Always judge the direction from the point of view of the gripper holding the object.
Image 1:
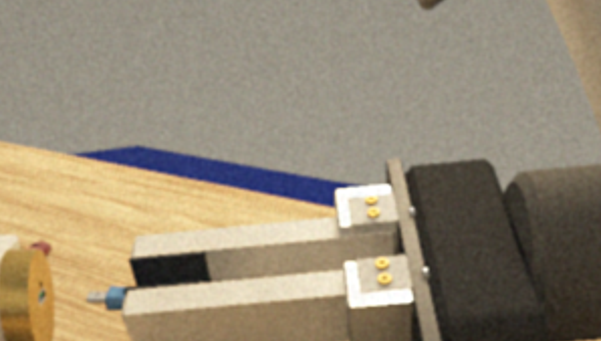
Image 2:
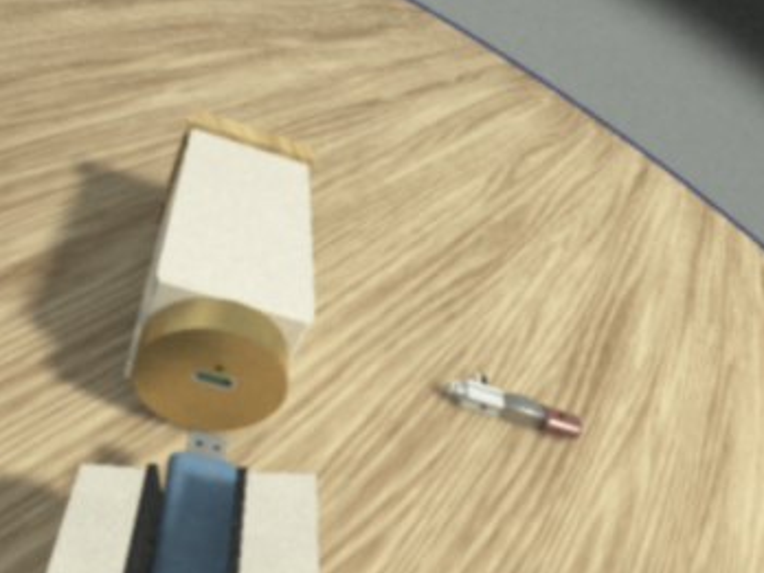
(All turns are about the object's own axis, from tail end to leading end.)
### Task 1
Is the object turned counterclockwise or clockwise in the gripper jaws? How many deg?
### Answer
20 degrees clockwise
